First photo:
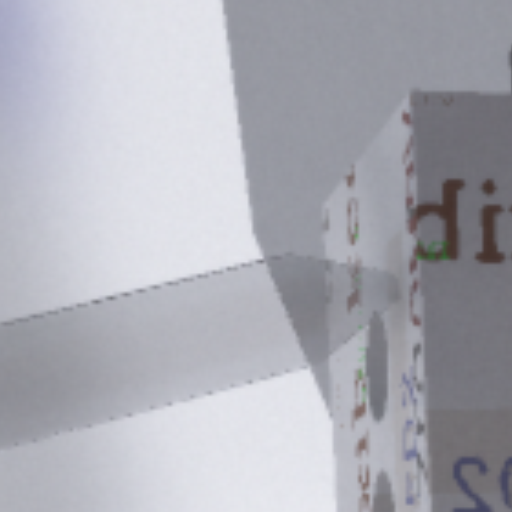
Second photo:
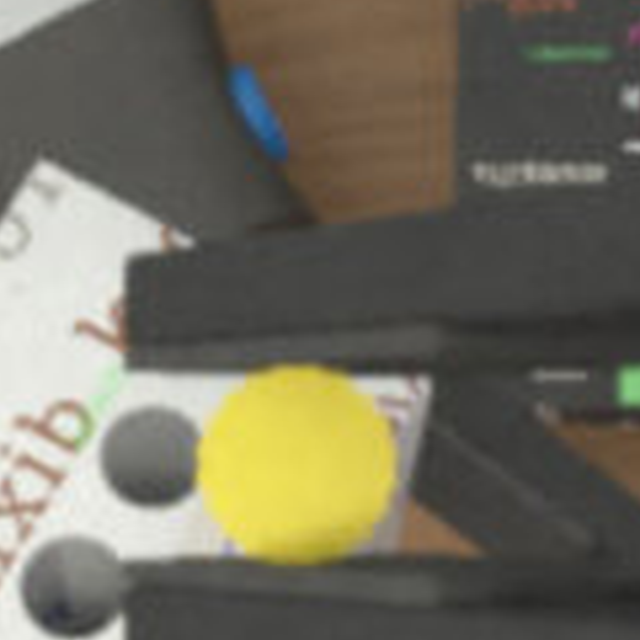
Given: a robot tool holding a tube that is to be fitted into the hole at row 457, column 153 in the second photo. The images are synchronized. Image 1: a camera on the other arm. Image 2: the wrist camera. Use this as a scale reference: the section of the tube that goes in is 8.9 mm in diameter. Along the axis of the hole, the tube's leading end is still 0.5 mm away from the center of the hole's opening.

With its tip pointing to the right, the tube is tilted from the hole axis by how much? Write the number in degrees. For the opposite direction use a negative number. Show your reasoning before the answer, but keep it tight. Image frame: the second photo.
Tip at (287, 465)
50 mm back along its center line: (291, 465)
If it were straight, that would be at (303, 254)
The difference has a component of 12.7 px to the left
At about 14.51 px/mm, that's 12.7 / 14.51 = 0.9 mm
Its back end leans asin(0.9 / 50) = 1° that way, so its tip points to the right
So: 1
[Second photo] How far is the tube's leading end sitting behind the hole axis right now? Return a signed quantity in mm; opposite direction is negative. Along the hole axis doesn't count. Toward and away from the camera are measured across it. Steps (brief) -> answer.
The second photo: tip at (287, 465), hole at (153, 457)
The first photo: tip at (393, 285), hole at (377, 367)
Let g be the gap along the axis, d the offset away from the second photo's camera, and s the offset to the right in the second photo
s ≈ 11.6 mm
In the second photo it looks -1.6 mm out along the axis: 0.3 g + 0.95 d - 0.07 s = -1.6
In the first photo it looks -1.4 mm out along the axis: 0.98 g + 0.12 d - 0.15 s = -1.4
Solving: g = 0.5 mm, d = -1.0 mm
So: -1.0
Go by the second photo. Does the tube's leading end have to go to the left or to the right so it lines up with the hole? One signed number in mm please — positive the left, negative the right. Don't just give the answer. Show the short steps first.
Tip at (287, 465), hole at (153, 457)
Gap along the axis ≈ 0.5 mm
Pushed straight in, it lands at (287, 467)
Its miss has a component of 134.3 px to the right
Scale that way ≈ 11.61 px/mm
Offset = 134.3 / 11.61 = 11.6 mm
So: 11.6
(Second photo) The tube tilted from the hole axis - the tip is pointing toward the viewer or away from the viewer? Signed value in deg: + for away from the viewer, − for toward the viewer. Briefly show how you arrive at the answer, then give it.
Tip at (287, 465)
50 mm back along its center line: (291, 465)
If it were straight, that would be at (303, 254)
The difference has a component of 201.1 px toward the viewer
At about 13.74 px/mm, that's 201.1 / 13.74 = 14.6 mm
Its back end leans asin(14.6 / 50) = 17° that way, so its tip points away from the viewer
So: 17
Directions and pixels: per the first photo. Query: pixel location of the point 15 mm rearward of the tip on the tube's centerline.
(216, 331)
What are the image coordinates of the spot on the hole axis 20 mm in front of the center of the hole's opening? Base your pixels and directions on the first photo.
(134, 369)
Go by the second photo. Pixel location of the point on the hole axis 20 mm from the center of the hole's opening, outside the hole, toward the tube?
(147, 382)
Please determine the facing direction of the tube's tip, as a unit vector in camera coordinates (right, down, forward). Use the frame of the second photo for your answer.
[0.04, -0.04, 1.00]
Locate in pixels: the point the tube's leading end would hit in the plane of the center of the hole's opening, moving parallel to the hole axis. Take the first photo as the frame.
(399, 285)
